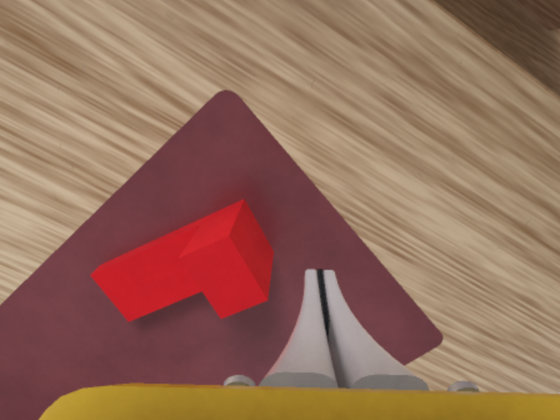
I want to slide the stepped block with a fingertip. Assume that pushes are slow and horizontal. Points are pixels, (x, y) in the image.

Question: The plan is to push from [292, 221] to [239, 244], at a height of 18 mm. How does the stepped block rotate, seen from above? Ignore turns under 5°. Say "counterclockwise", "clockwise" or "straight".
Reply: straight
